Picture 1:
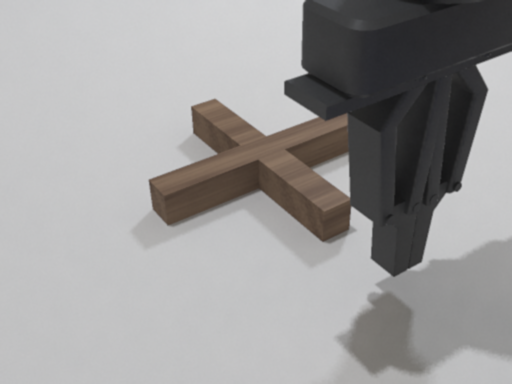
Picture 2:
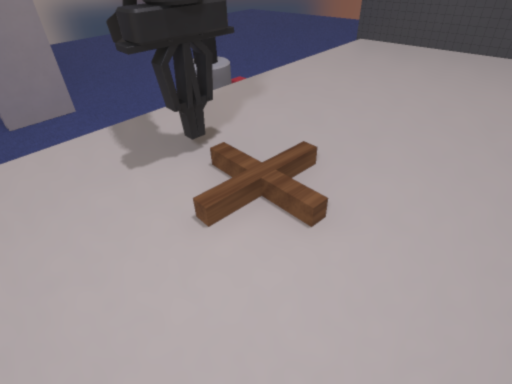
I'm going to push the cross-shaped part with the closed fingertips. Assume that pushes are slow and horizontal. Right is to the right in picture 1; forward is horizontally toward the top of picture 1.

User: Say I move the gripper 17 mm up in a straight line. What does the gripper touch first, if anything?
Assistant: Nothing
